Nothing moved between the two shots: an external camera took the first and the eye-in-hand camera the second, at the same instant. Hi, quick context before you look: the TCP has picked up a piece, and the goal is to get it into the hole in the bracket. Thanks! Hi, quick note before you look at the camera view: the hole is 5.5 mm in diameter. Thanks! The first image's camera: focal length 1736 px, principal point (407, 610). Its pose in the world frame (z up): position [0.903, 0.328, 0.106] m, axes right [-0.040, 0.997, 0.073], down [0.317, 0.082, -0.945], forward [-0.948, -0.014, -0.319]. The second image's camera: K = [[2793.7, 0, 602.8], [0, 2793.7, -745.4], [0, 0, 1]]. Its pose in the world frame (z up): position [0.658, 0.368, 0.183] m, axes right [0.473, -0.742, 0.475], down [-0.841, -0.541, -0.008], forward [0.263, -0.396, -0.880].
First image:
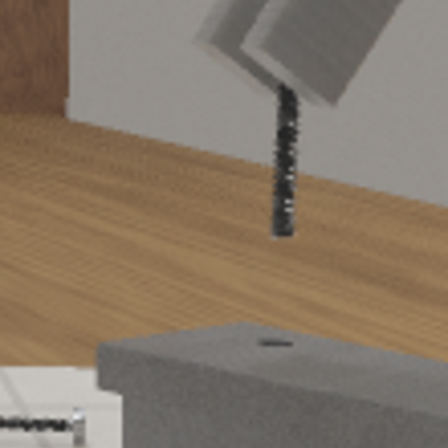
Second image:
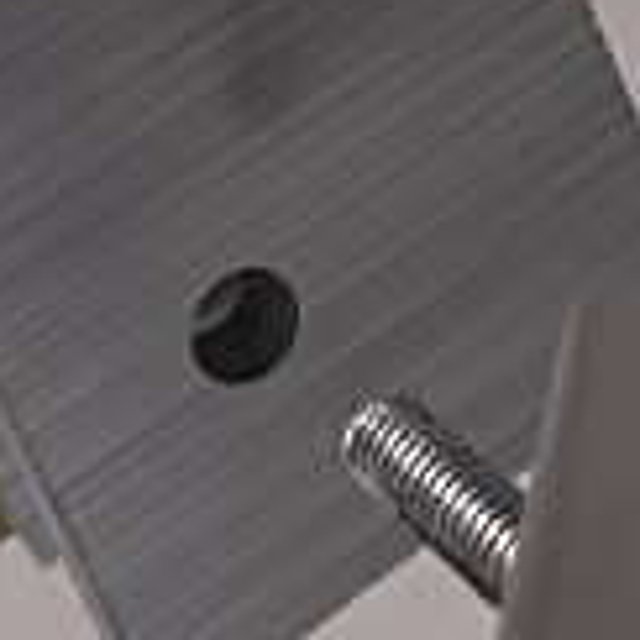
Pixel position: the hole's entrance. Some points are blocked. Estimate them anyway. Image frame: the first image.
(275, 343)

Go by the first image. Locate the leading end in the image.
(282, 237)

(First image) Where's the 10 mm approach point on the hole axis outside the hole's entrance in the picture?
(278, 276)

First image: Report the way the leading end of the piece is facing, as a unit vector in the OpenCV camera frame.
[-0.07, 0.94, 0.32]

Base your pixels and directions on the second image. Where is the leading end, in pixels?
(383, 435)

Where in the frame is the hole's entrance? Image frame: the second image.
(245, 325)

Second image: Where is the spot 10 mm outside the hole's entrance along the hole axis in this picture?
(327, 401)

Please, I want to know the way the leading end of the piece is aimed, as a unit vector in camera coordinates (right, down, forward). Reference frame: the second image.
[-0.48, 0.01, 0.88]

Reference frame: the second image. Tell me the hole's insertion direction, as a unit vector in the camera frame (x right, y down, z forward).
[-0.48, 0.01, 0.88]

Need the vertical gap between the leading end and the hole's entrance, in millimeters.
16

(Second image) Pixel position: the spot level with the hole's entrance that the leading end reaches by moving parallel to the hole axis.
(246, 312)

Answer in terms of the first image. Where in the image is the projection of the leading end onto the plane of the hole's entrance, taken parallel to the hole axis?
(276, 344)

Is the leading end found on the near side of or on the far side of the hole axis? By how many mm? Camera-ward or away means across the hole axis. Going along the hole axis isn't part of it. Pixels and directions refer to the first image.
1 mm to the near side
